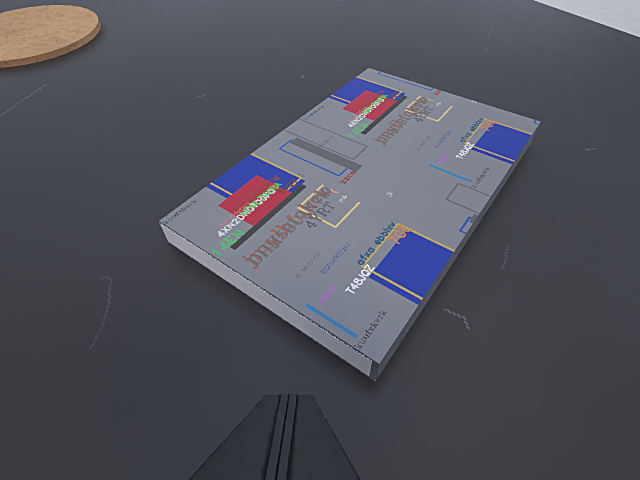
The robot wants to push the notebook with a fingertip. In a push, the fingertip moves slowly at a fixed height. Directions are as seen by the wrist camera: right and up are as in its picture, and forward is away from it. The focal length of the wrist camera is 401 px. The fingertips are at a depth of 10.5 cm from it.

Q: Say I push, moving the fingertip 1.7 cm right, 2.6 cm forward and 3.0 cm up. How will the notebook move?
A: It slides along with almost no turn.

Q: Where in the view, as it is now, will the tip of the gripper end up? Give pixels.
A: [349, 280]
